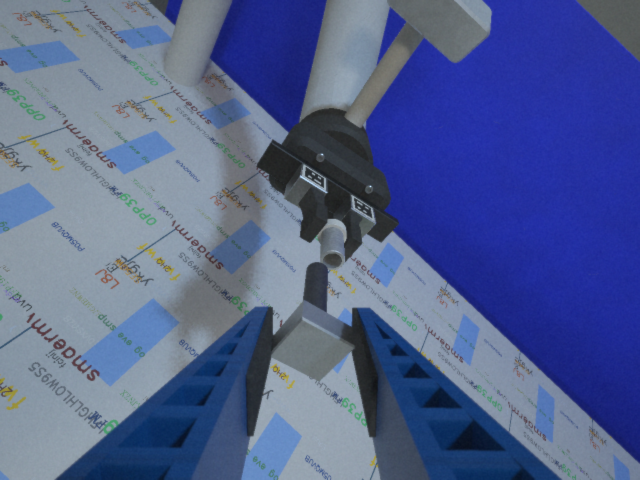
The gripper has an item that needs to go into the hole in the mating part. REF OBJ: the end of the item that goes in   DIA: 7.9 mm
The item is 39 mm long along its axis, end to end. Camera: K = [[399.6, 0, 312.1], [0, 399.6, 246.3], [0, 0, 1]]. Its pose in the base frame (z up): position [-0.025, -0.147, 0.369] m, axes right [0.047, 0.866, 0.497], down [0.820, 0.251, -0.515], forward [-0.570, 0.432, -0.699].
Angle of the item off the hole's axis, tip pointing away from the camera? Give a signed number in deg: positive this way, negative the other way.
4

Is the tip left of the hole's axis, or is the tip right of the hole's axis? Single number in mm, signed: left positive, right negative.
6.0

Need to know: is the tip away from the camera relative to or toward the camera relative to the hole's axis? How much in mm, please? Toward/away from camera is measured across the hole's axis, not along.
toward, 17.4 mm

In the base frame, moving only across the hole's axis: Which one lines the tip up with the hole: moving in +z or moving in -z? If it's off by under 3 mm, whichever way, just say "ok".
-z

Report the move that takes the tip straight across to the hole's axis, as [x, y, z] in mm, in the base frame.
[6.5, 13.2, -11.1]

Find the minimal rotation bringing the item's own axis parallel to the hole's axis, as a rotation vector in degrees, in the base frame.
[0, 3, 3]

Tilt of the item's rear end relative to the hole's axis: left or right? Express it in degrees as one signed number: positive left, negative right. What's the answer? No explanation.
1

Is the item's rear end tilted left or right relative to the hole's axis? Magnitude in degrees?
left, 1°

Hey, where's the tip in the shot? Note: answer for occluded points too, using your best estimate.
(317, 271)

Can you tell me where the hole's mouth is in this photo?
(332, 260)

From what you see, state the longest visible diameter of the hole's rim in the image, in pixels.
19 px

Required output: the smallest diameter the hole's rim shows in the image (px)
15 px

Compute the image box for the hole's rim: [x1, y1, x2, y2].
[322, 253, 341, 268]

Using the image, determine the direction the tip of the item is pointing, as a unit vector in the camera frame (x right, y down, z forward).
[0.05, -0.51, 0.86]

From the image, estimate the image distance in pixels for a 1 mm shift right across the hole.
2.3

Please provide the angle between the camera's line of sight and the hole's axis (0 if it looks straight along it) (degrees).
37°

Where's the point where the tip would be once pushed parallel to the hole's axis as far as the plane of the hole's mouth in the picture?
(318, 227)

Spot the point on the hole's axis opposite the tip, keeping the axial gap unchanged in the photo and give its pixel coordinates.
(333, 307)
